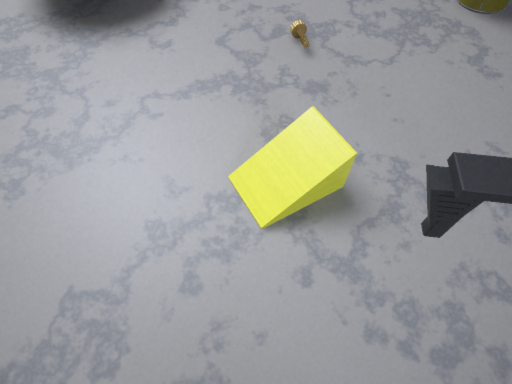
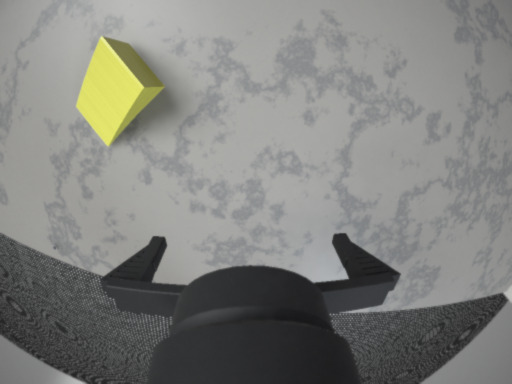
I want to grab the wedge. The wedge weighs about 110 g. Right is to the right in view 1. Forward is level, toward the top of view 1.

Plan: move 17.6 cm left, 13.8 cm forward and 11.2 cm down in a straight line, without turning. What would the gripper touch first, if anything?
The wedge
